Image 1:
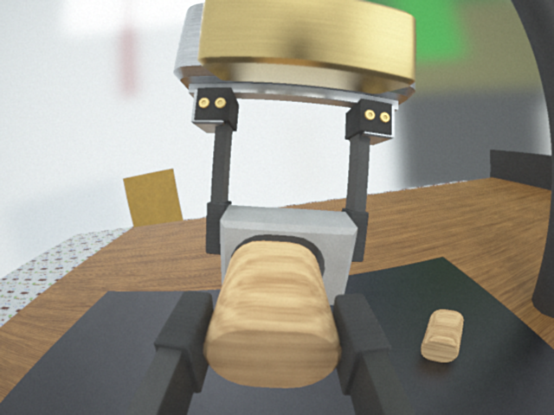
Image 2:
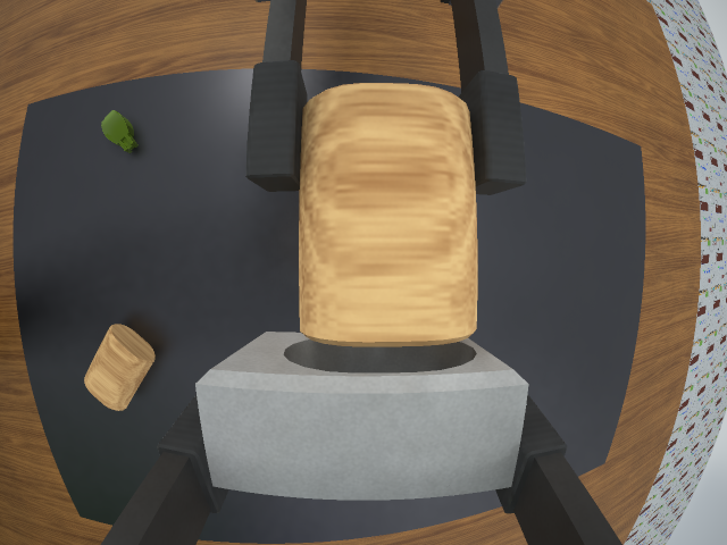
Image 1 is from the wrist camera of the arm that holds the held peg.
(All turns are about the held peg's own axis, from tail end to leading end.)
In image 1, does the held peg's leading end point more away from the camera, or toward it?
Away
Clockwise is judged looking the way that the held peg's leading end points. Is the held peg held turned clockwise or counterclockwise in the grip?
Clockwise
